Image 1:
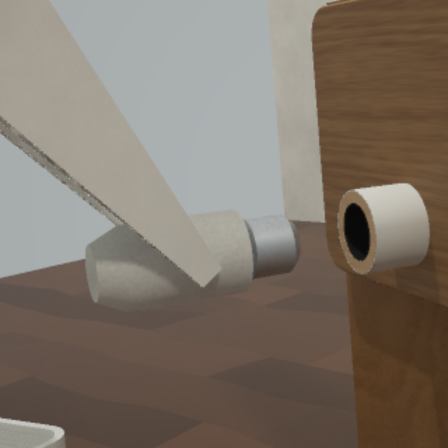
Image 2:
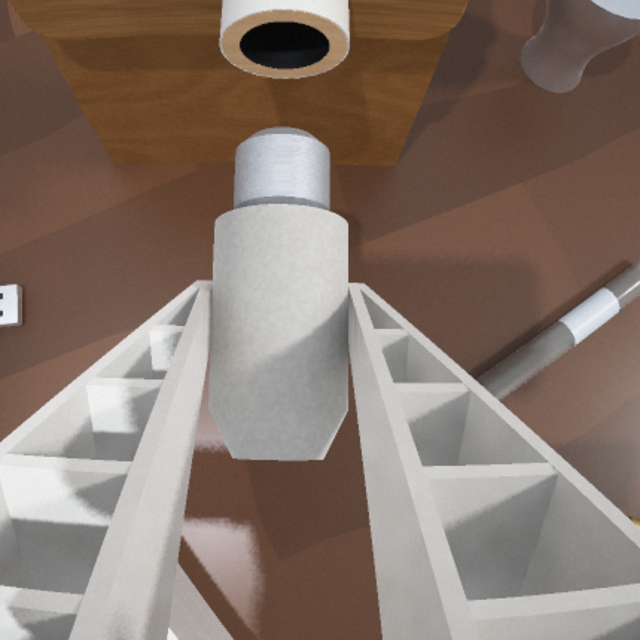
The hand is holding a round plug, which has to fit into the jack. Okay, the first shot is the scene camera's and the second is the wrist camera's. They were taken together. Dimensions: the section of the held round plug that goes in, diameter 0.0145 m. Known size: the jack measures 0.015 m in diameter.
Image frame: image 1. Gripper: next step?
It's lined up and straight, so guide it straight in.
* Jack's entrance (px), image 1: (356, 232)
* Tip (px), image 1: (292, 242)
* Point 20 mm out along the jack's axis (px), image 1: (283, 243)
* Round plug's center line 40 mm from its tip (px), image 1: (128, 268)
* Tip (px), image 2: (282, 141)
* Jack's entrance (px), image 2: (284, 46)
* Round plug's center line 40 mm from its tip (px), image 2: (278, 402)
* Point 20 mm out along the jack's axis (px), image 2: (282, 154)
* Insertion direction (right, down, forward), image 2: [0.01, -0.98, 0.19]
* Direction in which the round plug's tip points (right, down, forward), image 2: [0.01, -0.98, 0.19]
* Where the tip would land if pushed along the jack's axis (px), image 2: (284, 46)
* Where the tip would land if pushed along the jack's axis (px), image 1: (356, 232)
